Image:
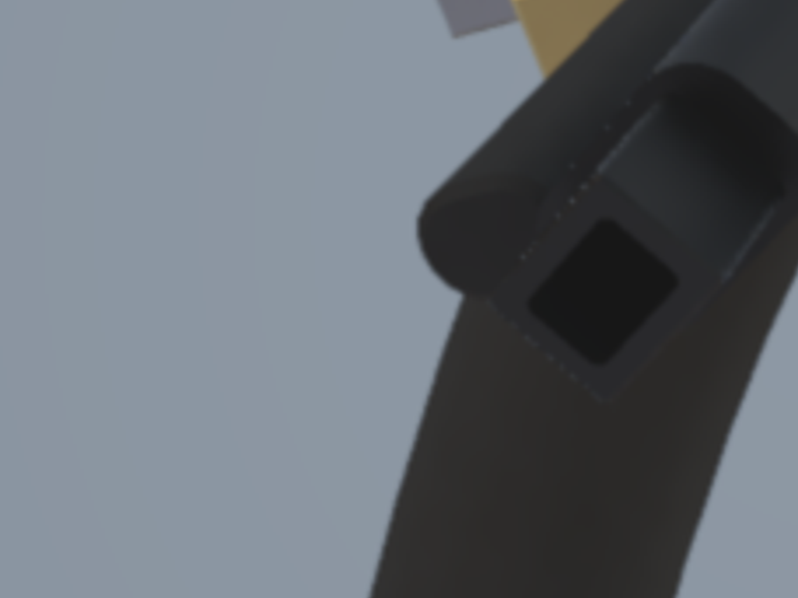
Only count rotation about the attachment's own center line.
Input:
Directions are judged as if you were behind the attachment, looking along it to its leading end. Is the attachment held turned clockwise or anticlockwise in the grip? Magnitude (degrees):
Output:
30.5° clockwise
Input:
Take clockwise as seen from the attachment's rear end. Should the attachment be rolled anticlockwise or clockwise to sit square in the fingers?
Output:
Anticlockwise
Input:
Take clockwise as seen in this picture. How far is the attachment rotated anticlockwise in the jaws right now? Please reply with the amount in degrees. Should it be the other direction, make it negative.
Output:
30.5
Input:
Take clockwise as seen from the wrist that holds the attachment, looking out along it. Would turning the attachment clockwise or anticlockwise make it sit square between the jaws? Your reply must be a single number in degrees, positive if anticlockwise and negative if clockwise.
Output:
30.5
